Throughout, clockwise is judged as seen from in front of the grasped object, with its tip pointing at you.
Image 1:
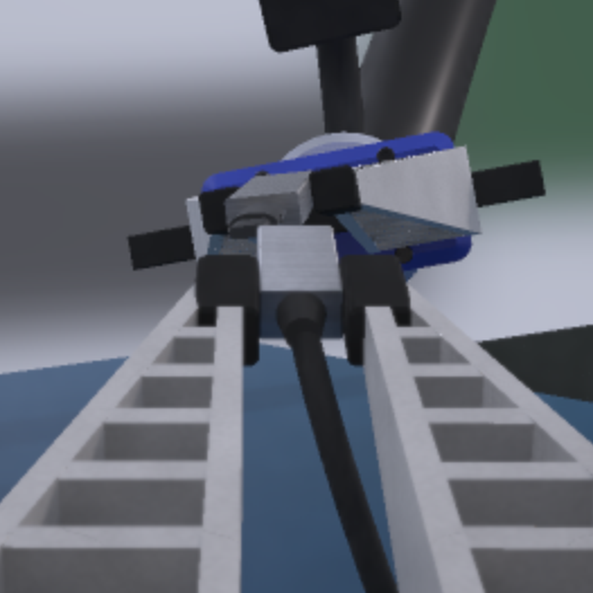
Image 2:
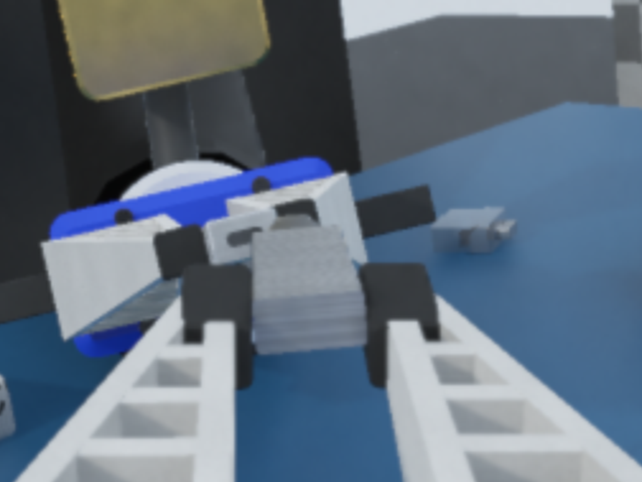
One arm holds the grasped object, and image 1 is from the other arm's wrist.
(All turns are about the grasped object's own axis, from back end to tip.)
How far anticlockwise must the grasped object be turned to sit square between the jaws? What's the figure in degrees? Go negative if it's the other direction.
5
